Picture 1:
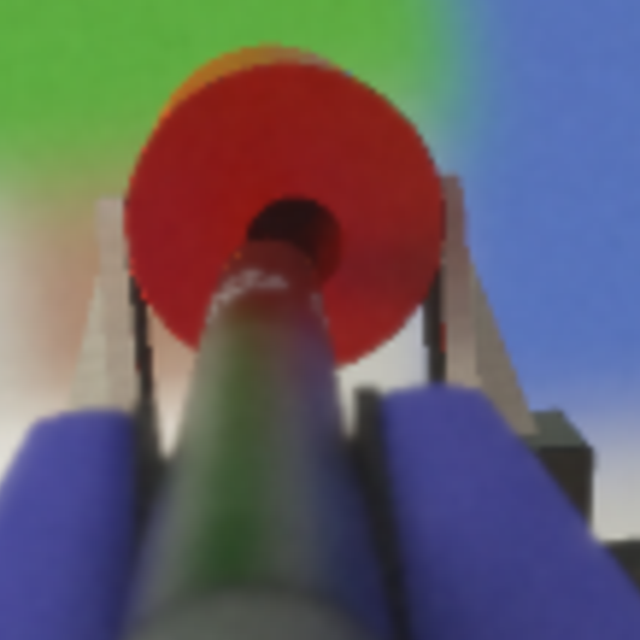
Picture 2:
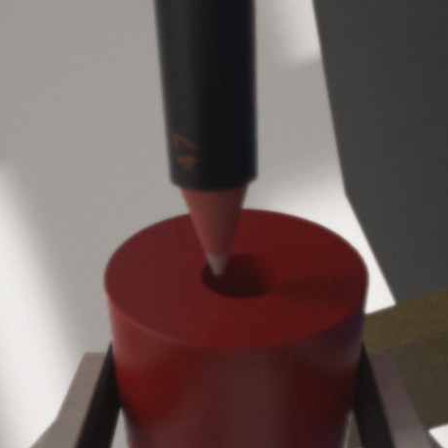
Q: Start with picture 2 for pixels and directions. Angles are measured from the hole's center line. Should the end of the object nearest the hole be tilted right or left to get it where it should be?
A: left
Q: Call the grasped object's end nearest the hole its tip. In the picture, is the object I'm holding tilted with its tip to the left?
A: No
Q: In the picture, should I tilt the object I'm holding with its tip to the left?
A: Yes
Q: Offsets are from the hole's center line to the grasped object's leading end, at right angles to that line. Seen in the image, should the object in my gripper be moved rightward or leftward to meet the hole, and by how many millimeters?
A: Rightward, 2.8 mm
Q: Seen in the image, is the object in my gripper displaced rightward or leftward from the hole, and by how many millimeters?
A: Leftward, 2.8 mm
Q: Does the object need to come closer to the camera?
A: No.
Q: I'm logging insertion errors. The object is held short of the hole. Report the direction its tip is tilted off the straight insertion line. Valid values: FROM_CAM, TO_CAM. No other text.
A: TO_CAM
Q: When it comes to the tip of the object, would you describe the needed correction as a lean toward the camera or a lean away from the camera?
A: Away
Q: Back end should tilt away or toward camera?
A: toward
